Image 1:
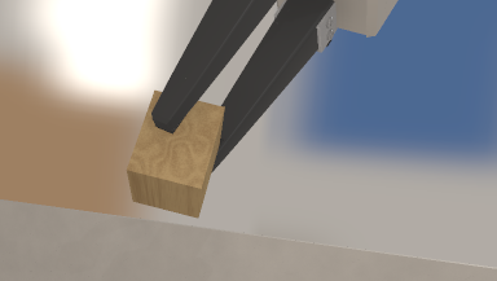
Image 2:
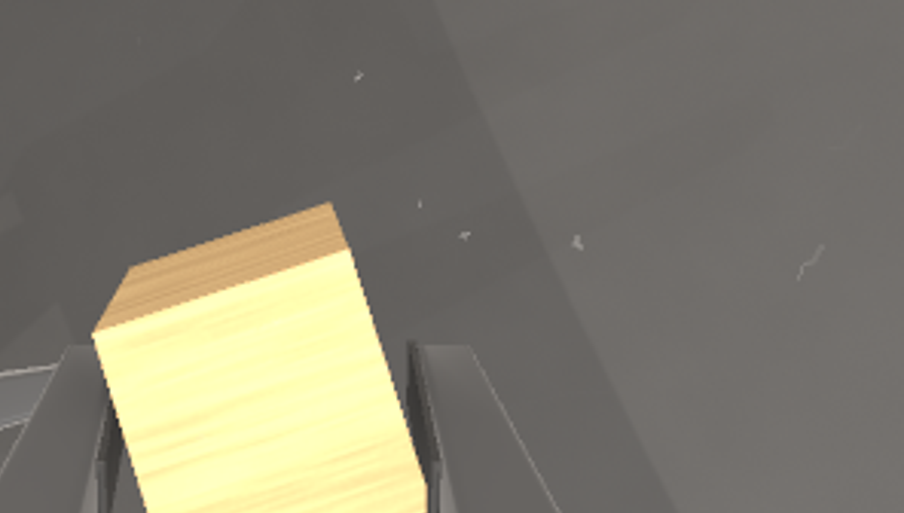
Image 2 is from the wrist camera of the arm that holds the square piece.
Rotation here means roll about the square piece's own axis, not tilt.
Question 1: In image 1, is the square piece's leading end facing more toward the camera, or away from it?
toward
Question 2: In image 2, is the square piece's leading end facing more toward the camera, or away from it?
away
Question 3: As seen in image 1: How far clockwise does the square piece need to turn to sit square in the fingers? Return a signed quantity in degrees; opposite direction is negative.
-18
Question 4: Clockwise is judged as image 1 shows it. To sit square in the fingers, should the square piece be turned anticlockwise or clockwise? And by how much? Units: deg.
18 degrees anticlockwise
